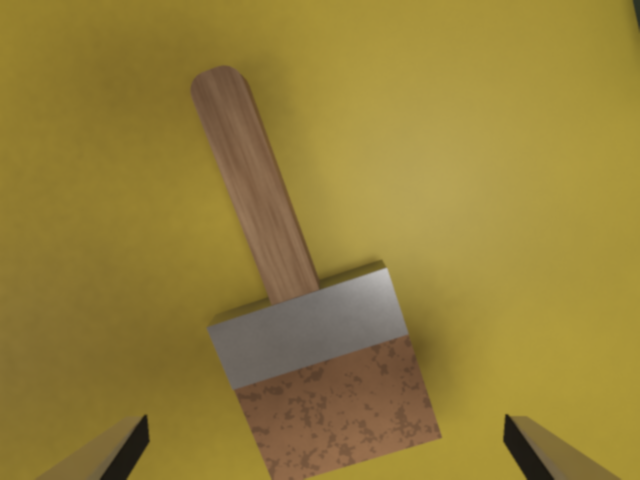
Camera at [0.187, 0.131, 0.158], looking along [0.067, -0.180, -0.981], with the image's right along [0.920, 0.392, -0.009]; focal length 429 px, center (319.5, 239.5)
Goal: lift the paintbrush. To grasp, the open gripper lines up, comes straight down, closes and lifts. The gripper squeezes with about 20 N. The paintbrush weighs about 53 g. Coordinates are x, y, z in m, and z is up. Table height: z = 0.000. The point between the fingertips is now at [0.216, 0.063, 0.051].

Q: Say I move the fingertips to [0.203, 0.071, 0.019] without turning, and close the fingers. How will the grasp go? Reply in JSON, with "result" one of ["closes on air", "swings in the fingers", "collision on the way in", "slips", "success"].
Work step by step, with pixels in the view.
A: Open fingertips: [156, 339] and [441, 338]
Their height above the table: 0.019 m
Way in: clear.
Between the pads: nothing. They close 0.006 m short of it.
Answer: {"result": "closes on air"}
